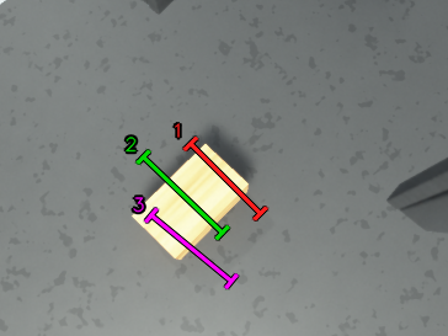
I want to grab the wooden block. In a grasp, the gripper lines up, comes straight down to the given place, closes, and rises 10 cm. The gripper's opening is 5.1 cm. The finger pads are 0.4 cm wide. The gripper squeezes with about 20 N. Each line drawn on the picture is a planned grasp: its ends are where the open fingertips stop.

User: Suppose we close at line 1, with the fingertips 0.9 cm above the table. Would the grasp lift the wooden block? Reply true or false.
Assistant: true
